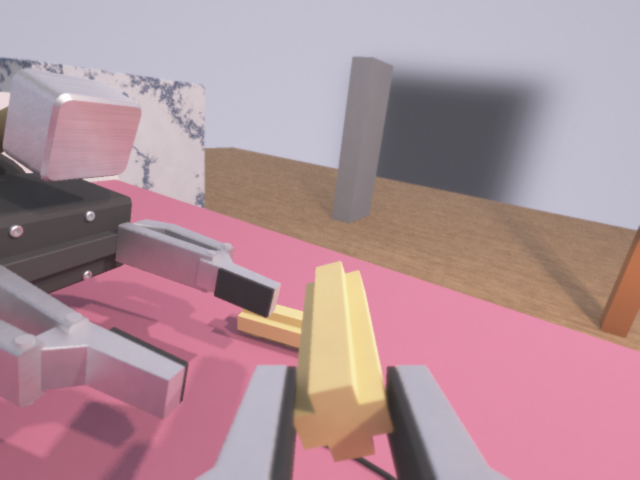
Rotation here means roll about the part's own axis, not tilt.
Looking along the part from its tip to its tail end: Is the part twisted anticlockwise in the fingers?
No
